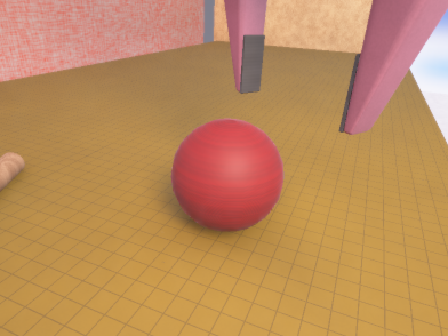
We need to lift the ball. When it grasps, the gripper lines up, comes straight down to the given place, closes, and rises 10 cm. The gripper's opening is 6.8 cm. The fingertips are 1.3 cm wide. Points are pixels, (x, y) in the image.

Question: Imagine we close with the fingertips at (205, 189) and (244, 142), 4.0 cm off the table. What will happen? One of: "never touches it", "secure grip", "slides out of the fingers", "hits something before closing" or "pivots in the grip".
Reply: secure grip
